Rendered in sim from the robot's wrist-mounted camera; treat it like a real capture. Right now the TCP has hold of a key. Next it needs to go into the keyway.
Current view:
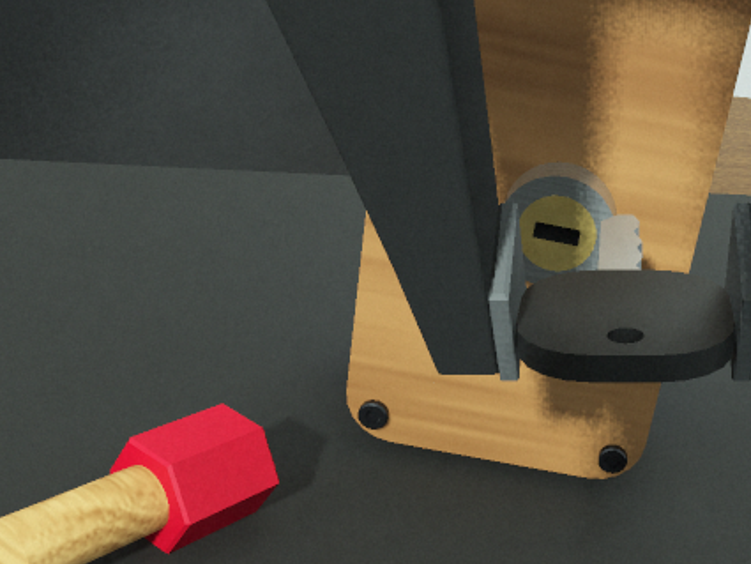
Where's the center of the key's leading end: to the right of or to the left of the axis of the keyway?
Right

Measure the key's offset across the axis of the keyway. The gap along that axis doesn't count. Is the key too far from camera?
No

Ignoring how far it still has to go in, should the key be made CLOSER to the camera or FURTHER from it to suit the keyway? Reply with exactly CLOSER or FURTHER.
FURTHER

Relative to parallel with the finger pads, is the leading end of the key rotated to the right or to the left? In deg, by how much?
0°

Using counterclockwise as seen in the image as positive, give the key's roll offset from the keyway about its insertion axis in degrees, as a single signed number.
12

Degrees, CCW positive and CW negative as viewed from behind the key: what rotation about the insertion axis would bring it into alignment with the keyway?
-12°

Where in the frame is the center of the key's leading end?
(625, 221)

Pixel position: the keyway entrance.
(556, 233)

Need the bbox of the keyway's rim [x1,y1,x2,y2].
[532, 221, 580, 246]

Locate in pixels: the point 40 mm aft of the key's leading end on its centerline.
(625, 339)

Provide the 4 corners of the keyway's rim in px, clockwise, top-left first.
(535, 221), (580, 230), (577, 246), (532, 237)

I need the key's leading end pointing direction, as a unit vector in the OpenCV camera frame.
[0.00, -0.42, 0.91]

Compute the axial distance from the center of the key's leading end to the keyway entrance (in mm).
17 mm

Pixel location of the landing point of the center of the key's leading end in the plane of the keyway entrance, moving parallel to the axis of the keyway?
(626, 186)
